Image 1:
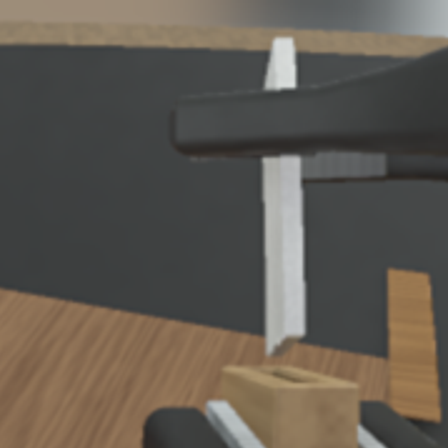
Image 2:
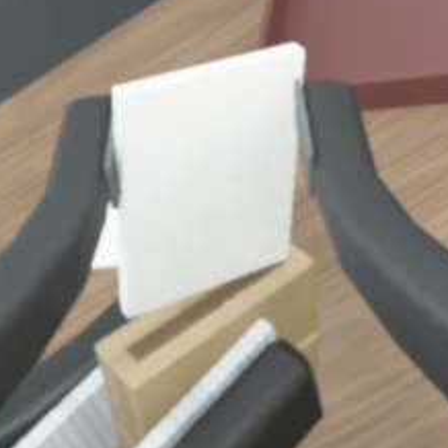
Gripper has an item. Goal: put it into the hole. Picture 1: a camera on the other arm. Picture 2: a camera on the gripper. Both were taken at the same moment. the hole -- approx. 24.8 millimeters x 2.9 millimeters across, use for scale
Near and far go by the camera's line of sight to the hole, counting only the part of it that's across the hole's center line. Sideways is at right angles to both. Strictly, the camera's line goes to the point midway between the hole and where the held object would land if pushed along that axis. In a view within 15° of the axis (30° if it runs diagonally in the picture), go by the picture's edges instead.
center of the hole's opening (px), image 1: (283, 374)
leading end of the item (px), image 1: (283, 347)
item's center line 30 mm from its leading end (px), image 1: (276, 89)
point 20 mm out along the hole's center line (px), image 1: (284, 195)
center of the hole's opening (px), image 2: (208, 300)
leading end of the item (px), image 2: (207, 283)
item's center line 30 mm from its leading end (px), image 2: (212, 82)
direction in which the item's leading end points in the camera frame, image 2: [-0.01, 0.89, 0.45]
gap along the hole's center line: 3 mm
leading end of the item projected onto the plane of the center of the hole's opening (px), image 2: (209, 299)
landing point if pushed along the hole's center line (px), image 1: (283, 374)

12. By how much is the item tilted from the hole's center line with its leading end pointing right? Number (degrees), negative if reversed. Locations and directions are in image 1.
1.1

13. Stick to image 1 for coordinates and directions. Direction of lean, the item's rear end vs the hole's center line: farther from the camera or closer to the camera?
farther

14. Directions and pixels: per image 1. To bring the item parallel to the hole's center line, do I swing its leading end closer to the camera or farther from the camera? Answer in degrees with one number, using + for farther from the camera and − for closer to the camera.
7.9

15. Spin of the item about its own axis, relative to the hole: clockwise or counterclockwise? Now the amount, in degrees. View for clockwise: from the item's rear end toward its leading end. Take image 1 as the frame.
clockwise, 8.1 degrees

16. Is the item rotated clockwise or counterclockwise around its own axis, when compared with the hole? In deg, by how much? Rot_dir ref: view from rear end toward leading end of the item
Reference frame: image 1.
clockwise, 8.1 degrees

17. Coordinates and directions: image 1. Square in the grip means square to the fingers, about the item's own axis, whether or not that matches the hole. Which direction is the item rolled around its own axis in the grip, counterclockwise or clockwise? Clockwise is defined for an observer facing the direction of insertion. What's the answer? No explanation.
counterclockwise
